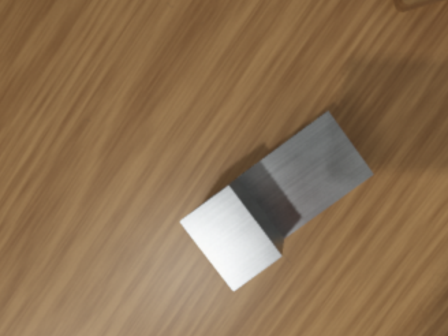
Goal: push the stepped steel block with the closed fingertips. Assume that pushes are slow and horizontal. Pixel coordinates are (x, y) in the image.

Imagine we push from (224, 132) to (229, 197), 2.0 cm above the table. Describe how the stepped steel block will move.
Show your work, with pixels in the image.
In the image, it goes mostly down.
The center of mass is at (264, 207).
The push's line passes left of the center of mass.
Pushing down, left of the center of mass, turns it counterclockwise.
Answer: It slides, and turns counterclockwise by about 30° (seen from above).
